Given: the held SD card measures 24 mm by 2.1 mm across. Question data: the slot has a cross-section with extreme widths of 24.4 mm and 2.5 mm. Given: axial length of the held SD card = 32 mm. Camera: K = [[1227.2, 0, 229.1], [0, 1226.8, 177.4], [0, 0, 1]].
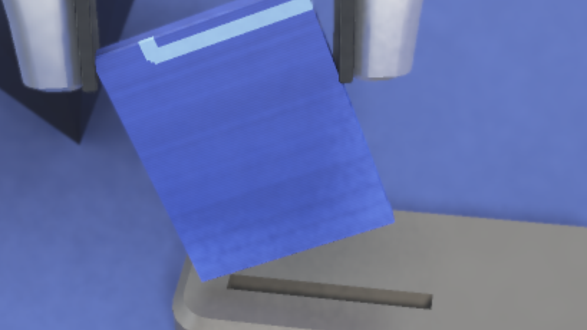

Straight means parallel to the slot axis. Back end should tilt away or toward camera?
toward
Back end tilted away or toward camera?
away
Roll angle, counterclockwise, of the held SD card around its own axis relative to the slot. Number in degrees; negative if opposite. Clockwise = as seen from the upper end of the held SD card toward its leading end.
13
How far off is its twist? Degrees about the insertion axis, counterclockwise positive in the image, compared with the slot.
+13
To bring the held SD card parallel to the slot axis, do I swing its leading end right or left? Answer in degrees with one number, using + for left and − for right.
18
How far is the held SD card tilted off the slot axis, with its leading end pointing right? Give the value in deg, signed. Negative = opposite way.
18
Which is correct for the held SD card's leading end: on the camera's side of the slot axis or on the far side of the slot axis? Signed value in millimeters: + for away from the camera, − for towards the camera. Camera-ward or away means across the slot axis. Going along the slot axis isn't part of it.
2.5
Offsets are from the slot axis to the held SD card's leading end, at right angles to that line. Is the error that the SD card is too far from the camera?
Yes
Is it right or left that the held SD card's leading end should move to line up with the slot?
right
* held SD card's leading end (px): [297, 248]
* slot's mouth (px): [328, 291]
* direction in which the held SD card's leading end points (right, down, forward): [0.36, 0.79, 0.50]
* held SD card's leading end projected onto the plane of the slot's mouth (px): [298, 276]
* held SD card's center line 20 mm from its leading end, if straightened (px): [292, 116]
